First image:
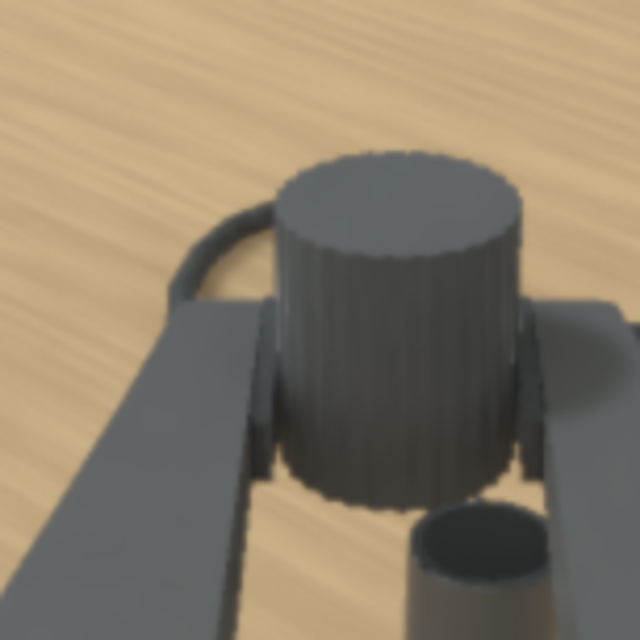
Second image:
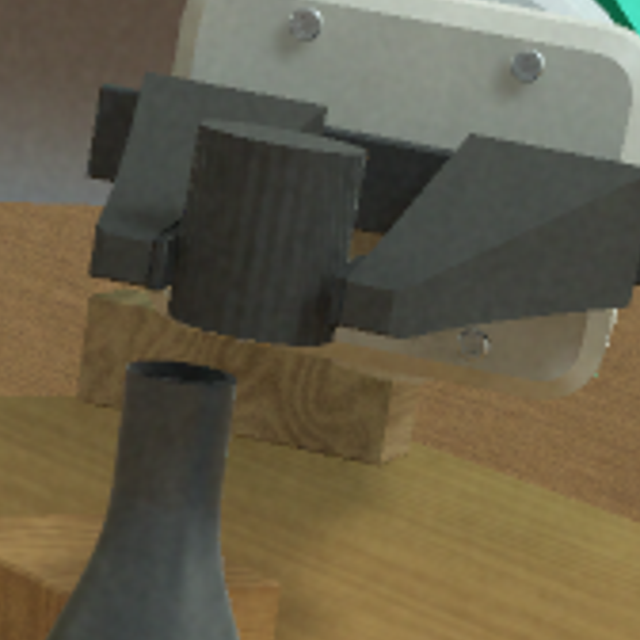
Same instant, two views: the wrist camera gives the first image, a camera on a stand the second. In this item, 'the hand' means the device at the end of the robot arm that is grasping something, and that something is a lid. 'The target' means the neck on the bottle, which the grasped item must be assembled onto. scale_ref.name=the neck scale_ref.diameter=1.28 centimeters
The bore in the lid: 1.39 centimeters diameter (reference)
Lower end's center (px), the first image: (398, 445)
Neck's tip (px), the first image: (487, 541)
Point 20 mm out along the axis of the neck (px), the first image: (501, 317)
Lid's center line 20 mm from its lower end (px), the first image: (398, 218)
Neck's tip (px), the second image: (182, 371)
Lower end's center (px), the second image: (249, 327)
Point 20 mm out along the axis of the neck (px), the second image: (205, 197)
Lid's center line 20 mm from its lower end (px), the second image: (280, 149)
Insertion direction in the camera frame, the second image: [-0.13, 0.96, 0.24]
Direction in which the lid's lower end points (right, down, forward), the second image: [-0.17, 0.96, 0.24]
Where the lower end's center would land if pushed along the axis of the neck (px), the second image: (241, 385)
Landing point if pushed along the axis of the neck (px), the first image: (394, 518)
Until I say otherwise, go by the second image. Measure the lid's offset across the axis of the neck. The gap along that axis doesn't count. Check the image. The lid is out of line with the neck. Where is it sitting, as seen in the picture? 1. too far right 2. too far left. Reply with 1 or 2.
1
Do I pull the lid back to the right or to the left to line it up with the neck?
left
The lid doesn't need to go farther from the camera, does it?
Yes, it does.
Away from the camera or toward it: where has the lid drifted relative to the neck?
Toward it
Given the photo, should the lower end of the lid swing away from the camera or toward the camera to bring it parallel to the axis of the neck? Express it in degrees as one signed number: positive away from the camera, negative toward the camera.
0
